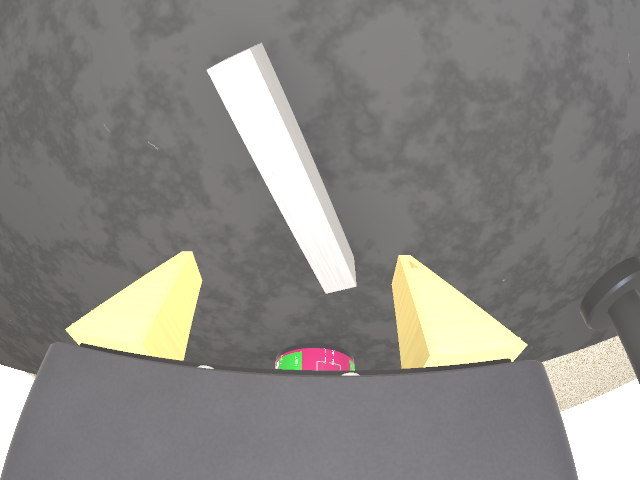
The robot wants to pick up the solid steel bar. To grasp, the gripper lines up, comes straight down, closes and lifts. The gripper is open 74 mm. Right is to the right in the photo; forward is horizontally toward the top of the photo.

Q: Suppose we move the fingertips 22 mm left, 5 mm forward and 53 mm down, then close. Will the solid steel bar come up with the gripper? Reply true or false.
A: true
